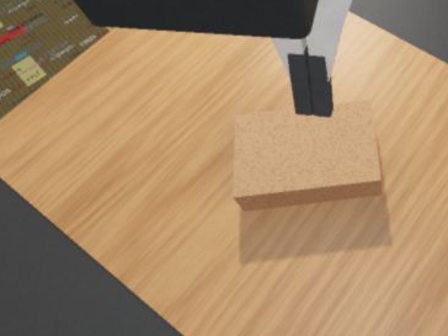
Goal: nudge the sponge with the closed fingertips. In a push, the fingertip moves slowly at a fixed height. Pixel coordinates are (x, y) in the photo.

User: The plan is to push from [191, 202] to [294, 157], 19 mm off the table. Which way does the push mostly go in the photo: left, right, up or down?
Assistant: right

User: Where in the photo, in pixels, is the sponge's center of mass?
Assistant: [308, 154]

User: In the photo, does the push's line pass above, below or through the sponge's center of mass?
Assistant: Through it

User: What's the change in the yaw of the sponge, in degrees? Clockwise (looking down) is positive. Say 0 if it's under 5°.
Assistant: 0
